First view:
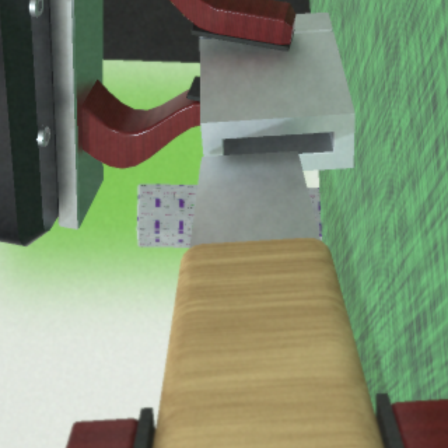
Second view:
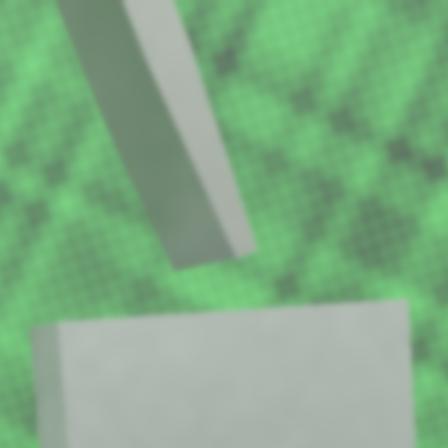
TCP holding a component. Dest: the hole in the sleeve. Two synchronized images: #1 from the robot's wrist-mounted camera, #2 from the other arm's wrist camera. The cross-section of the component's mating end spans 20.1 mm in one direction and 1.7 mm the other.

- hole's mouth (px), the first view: [278, 146]
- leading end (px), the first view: [249, 155]
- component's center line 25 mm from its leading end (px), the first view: [252, 192]
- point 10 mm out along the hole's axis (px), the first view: [282, 173]
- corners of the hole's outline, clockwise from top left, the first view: [222, 139], [333, 132], [333, 152], [224, 159]
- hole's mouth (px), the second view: [184, 315]
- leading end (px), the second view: [210, 262]
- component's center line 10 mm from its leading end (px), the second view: [121, 39]
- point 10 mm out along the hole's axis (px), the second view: [168, 98]
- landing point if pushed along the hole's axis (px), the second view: [213, 313]
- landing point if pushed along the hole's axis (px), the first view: [249, 150]

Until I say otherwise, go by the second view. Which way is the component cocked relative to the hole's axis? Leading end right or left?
right

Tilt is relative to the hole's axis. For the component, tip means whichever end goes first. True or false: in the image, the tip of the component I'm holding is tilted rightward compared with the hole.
True

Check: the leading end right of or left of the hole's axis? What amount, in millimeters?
1.3 mm right

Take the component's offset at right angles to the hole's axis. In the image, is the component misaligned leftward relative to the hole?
No

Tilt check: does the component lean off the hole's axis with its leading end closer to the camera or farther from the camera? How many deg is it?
3 degrees farther

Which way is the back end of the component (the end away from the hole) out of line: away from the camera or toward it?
Toward it

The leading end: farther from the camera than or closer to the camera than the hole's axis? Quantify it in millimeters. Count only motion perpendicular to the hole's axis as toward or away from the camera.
6.1 mm closer

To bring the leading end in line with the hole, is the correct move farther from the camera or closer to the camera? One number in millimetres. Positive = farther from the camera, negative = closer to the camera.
6.1
